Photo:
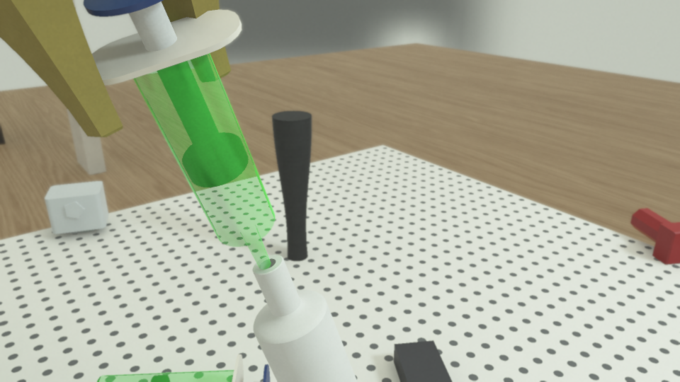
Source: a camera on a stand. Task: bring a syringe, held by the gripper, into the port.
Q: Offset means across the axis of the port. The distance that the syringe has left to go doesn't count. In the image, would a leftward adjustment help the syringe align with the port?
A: No
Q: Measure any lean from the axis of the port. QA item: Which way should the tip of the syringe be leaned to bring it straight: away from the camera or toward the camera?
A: The tip should be leaned 16° toward the camera.
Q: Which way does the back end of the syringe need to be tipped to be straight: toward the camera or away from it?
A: The back end needs to be tipped away from the camera.
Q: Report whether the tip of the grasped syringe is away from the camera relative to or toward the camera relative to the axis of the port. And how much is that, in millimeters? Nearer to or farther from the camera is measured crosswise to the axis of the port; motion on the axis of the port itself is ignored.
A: 1.6 mm toward
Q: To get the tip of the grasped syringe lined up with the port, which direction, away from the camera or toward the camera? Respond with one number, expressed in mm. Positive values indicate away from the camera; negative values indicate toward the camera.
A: 1.6
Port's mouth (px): (267, 263)
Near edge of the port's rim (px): (269, 267)
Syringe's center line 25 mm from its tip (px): (243, 218)
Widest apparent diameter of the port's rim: 18 px
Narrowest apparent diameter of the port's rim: 9 px
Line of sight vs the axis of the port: 60°
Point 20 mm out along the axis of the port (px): (248, 219)
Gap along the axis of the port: 1.0 mm
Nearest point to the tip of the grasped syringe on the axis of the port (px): (266, 261)
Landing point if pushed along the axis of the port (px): (265, 267)
